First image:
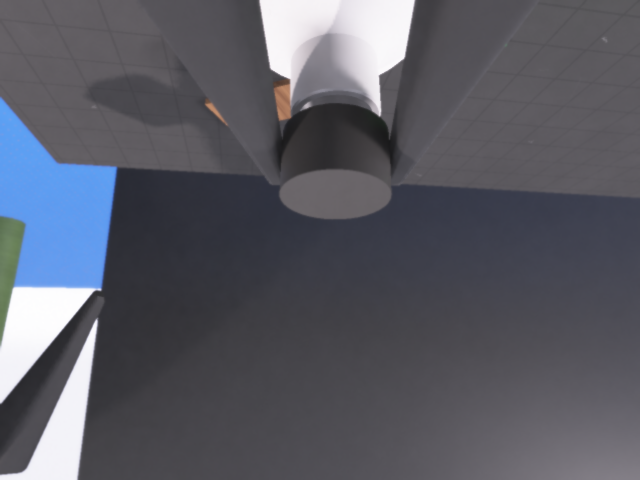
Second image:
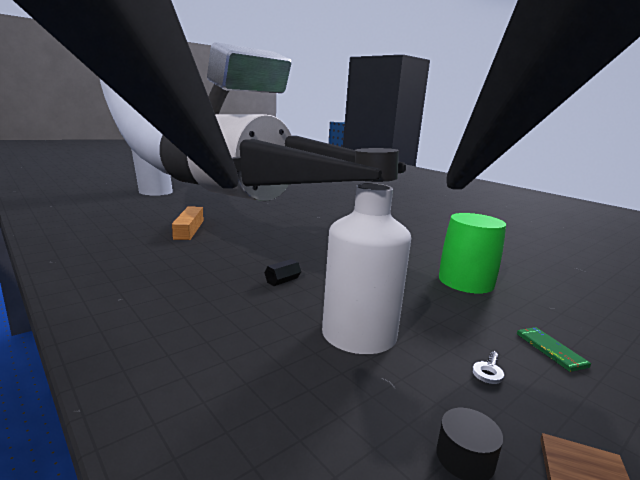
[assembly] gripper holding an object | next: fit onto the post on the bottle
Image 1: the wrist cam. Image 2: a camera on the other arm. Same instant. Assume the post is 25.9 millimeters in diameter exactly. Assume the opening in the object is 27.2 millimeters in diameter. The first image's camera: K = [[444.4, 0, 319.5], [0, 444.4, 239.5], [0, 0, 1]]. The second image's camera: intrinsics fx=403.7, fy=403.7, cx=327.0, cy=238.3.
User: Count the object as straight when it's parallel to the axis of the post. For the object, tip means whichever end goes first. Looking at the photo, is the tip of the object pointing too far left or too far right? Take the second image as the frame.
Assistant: It's pointing too far right.
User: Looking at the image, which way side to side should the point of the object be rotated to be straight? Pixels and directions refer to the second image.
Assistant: Left
